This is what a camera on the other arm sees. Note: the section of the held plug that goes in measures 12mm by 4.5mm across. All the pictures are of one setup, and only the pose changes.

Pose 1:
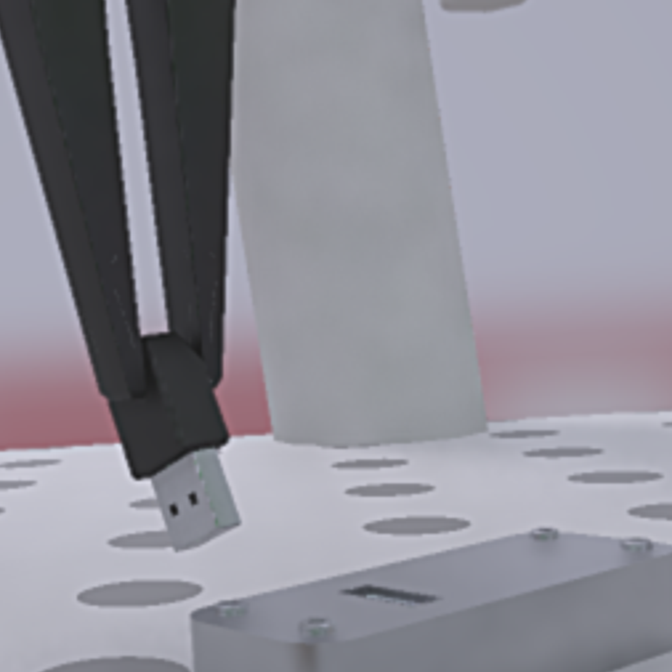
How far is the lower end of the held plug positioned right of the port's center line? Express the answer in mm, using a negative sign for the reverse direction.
-23.8

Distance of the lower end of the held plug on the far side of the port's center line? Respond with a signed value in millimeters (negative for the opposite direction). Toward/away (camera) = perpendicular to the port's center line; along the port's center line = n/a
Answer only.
24.1

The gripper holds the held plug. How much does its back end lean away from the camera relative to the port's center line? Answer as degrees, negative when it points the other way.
16.3
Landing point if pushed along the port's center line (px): (209, 566)

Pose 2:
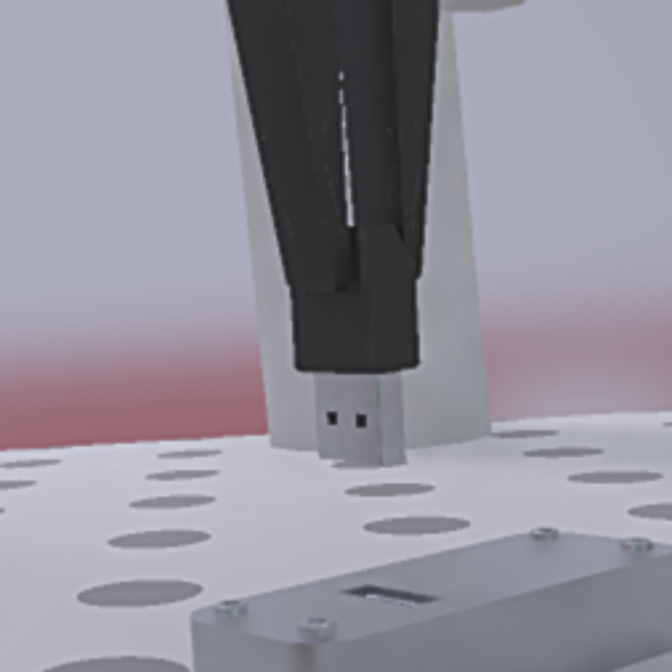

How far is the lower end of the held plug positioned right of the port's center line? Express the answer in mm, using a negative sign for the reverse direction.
-2.4

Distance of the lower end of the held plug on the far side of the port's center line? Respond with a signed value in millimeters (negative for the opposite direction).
9.0

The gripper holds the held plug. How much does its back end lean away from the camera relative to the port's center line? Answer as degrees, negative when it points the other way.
-1.9
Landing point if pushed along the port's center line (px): (368, 581)

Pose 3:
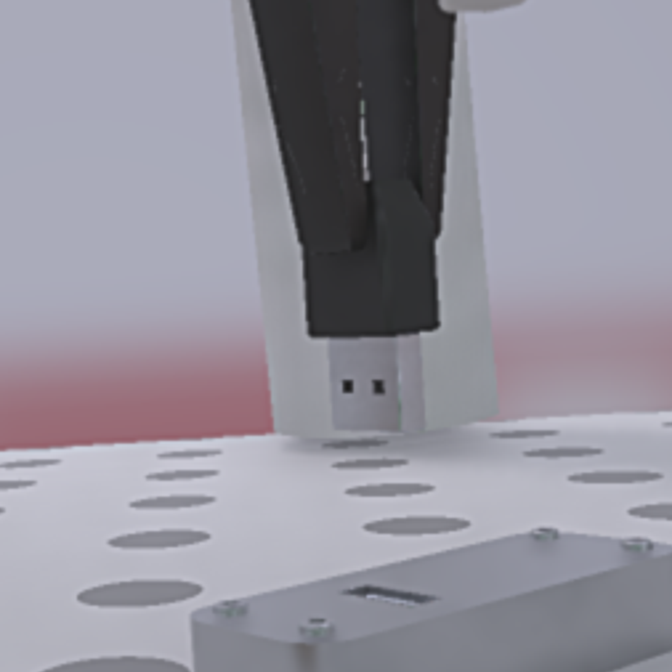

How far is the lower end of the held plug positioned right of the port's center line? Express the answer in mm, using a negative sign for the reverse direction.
0.0

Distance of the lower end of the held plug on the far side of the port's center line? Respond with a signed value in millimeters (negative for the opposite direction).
0.0

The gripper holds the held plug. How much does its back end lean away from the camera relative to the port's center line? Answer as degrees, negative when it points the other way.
0.0
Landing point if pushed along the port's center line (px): (388, 595)

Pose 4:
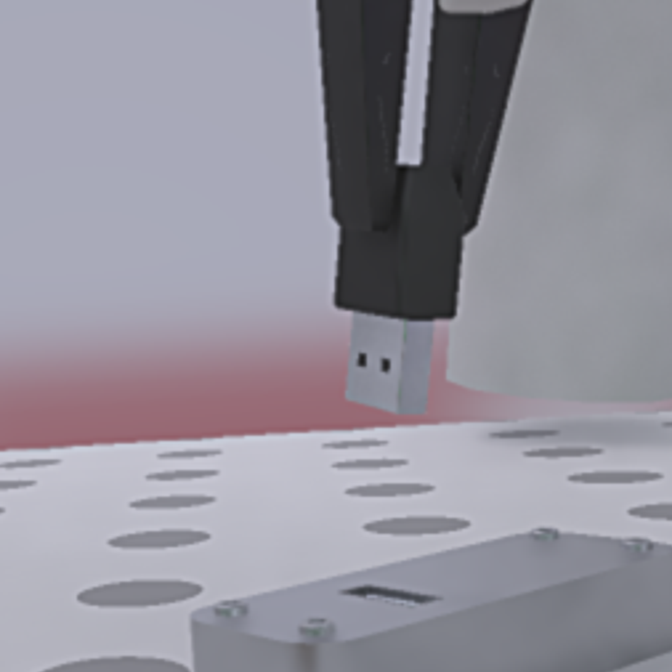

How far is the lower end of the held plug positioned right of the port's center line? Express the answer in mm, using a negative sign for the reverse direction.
0.9

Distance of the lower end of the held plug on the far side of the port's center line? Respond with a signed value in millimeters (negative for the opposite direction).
5.3

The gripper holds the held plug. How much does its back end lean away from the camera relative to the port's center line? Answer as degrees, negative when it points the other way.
-3.0
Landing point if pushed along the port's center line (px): (395, 586)

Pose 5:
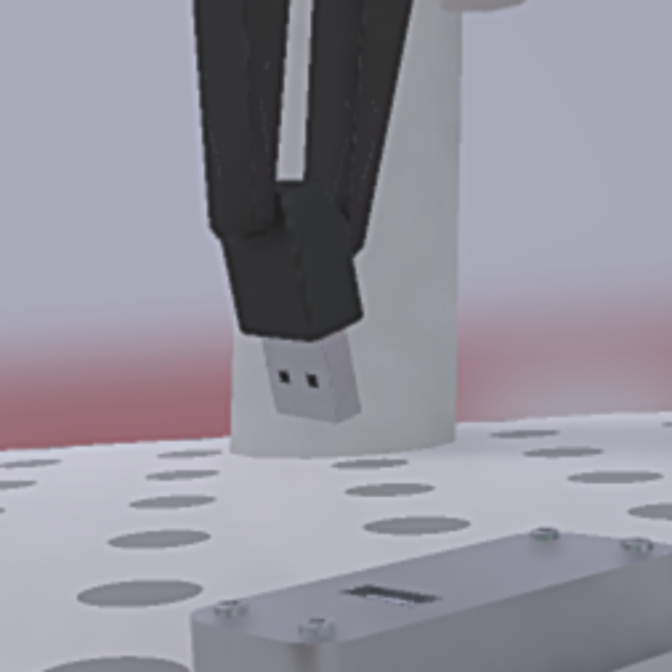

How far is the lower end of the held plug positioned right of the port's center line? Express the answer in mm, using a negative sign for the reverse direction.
-7.5

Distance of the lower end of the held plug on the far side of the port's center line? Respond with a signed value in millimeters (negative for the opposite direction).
7.8

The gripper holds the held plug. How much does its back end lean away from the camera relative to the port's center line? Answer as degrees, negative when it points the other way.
-14.6
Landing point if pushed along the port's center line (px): (329, 584)
